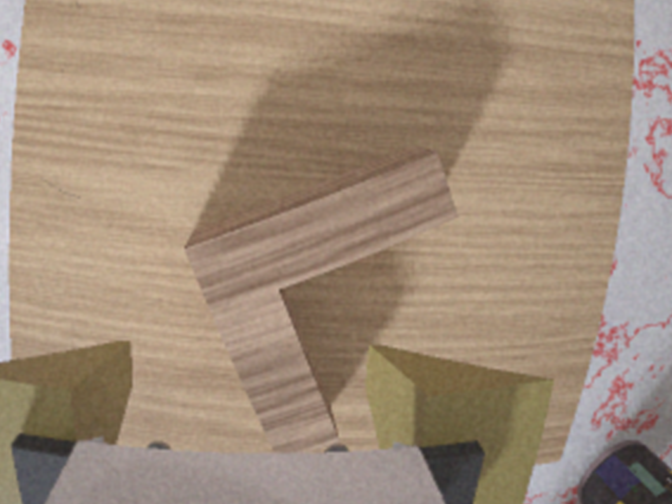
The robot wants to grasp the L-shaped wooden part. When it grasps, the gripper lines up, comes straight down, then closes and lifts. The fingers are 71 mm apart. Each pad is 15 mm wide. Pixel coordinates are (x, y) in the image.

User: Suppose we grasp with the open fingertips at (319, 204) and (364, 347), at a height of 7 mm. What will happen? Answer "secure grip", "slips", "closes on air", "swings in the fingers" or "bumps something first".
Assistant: bumps something first
